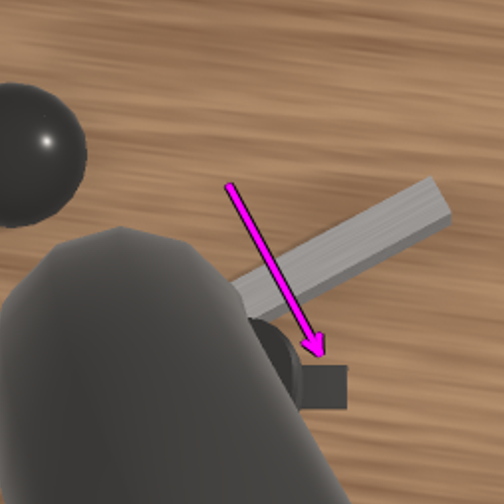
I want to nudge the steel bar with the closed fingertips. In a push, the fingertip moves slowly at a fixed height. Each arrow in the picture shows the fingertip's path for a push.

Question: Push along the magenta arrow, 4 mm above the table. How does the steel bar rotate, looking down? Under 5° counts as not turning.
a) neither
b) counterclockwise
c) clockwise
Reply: b
